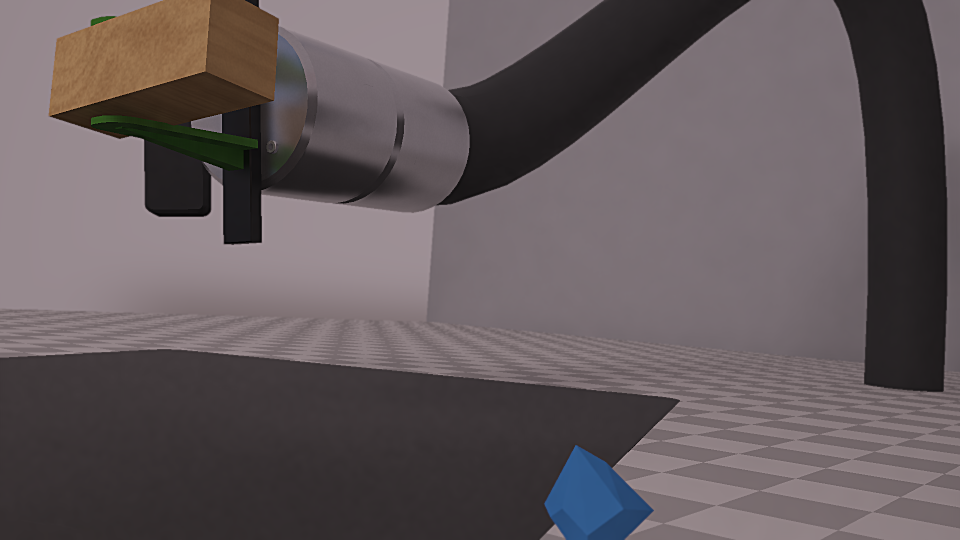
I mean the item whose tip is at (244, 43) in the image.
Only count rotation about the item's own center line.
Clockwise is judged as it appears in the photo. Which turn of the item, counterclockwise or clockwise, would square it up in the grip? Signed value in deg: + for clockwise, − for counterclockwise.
-8
